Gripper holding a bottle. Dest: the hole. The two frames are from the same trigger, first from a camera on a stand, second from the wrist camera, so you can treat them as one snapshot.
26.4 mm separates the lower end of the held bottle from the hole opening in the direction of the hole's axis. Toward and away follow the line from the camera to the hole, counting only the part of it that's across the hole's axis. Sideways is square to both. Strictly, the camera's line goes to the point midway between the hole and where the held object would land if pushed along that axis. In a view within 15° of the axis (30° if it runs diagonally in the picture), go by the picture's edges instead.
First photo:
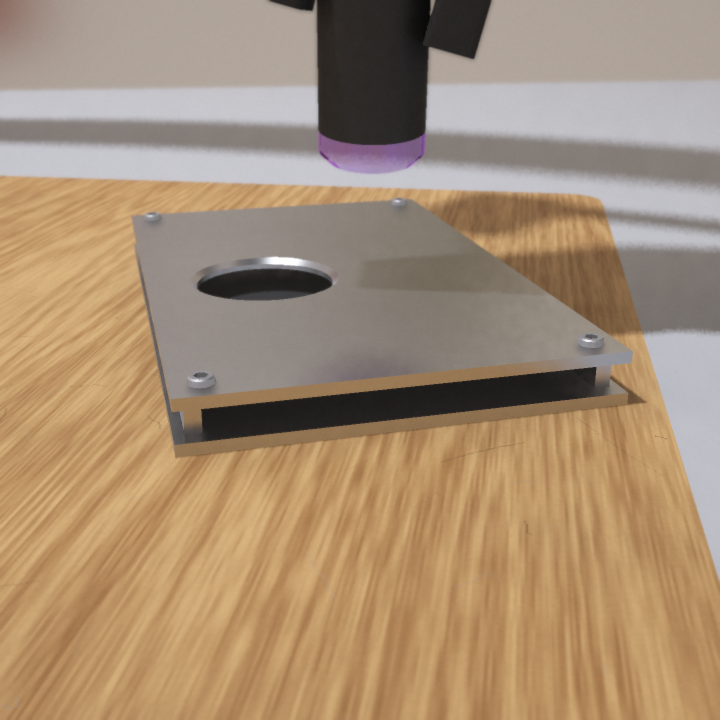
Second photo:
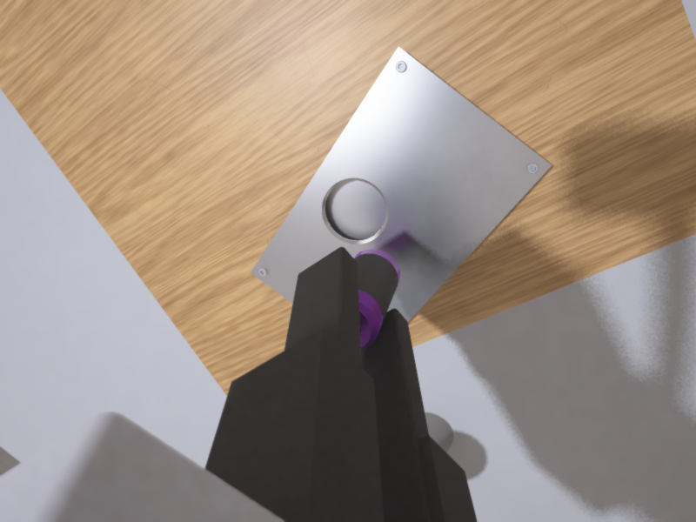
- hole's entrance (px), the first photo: x=264, y=277
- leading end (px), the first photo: x=371, y=159
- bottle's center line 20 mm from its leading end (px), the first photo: x=372, y=63
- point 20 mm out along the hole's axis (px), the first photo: x=261, y=188
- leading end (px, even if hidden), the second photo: x=375, y=270
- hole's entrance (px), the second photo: x=354, y=212
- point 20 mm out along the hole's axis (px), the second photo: x=346, y=223
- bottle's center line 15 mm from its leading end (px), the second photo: x=367, y=287
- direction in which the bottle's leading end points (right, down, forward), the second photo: [0.29, -0.43, 0.85]
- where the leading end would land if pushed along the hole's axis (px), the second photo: x=382, y=250
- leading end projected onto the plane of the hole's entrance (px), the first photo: x=371, y=279
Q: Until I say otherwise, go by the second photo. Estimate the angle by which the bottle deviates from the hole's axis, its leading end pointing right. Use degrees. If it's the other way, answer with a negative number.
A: 3
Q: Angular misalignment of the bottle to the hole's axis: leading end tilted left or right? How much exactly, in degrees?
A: 3° right
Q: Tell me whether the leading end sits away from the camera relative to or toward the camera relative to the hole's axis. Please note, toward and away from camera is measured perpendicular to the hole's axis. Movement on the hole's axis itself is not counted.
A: away
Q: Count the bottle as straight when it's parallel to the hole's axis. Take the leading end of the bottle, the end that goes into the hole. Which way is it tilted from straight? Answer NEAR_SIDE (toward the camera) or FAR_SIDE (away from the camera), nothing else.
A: NEAR_SIDE
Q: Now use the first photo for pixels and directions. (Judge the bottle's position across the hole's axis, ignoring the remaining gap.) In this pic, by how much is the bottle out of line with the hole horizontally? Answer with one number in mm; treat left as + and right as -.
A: -23.6 mm
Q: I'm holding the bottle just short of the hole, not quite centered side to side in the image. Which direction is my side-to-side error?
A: Rightward.
